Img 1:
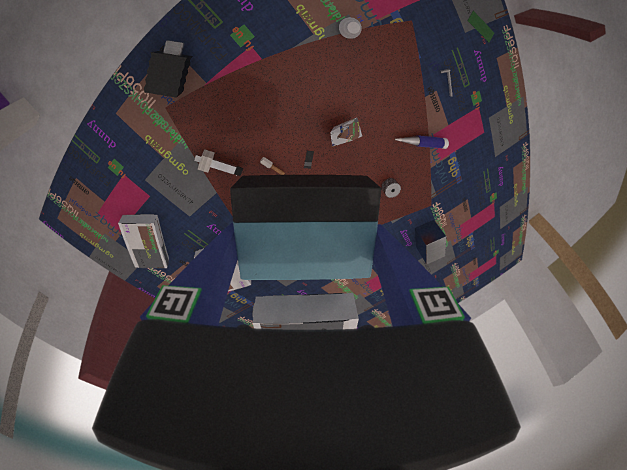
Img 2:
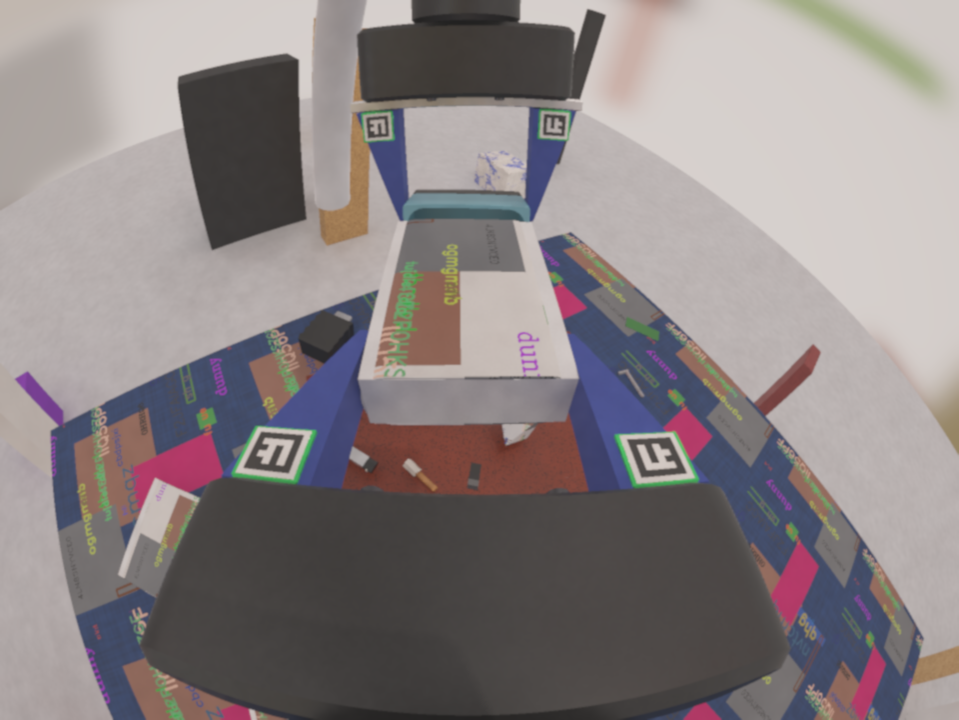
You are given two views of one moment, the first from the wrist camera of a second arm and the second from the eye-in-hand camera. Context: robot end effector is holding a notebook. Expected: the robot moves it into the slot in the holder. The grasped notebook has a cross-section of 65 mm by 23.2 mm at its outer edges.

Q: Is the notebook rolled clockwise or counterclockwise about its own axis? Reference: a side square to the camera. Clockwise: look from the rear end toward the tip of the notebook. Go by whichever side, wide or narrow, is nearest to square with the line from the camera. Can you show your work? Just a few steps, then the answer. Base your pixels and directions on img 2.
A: Across its tip, its midline runs from (397, 240) to (529, 241)
Square to the camera, that would run from (397, 242) to (529, 239)
So it's rolled about 2° clockwise
Answer: Clockwise
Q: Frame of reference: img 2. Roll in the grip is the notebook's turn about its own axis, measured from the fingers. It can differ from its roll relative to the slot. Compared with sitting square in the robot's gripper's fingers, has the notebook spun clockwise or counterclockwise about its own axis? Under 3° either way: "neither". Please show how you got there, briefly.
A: Across its tip, its midline runs from (397, 240) to (529, 241)
Square in the fingers, that would run from (397, 240) to (529, 241)
So it's rolled about 0°
Answer: neither
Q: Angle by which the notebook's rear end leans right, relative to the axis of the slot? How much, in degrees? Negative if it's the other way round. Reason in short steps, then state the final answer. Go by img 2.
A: Tip at (463, 240)
50 mm back along its center line: (464, 301)
If it were straight, that would be at (461, 278)
The difference has a component of 4.9 px right
At about 2.61 px/mm, that's 4.9 / 2.61 = 1.9 mm
Its rear end leans asin(1.9 / 50) = 2° that way, so its tip points left
Answer: 2
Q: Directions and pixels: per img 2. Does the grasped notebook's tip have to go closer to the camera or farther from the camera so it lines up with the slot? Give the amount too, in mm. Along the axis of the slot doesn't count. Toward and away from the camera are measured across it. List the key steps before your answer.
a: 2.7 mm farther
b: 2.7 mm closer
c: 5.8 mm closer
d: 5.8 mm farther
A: Img 2: tip at (463, 240), slot at (466, 229)
Img 1: tip at (304, 308), slot at (305, 265)
Let g be the gap along the axis, d the offset away from img 2's camera, and s the offset to the right in img 2
s ≈ -1.0 mm
In img 2 it looks 5.4 mm out along the axis: 0.27 g + 0.96 d + 0.01 s = 5.4
In img 1 it looks 26.6 mm out along the axis: 0.85 g - 0.52 d - 0.03 s = 26.6
Solving: g = 29.6 mm, d = -2.7 mm
Answer: a
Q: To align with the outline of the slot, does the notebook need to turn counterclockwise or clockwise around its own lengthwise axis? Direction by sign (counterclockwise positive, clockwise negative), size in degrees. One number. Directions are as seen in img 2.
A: 0
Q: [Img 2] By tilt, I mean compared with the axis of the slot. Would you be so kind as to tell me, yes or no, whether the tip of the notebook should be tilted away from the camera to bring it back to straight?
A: Yes
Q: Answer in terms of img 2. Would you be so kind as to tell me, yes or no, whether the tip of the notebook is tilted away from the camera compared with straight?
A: No
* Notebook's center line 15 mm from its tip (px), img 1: (304, 321)
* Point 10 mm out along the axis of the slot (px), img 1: (305, 280)
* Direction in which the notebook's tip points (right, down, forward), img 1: [0.00, -0.81, -0.58]
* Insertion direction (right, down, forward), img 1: [0.02, -0.91, -0.41]
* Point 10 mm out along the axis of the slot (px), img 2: (465, 234)
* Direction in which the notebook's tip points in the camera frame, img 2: [-0.05, -0.71, 0.71]
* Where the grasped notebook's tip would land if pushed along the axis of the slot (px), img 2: (464, 224)
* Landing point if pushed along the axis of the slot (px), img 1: (303, 268)
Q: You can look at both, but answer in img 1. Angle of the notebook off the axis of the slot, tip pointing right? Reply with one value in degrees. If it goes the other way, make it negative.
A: -1
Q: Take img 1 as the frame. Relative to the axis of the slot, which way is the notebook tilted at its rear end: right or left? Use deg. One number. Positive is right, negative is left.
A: 1
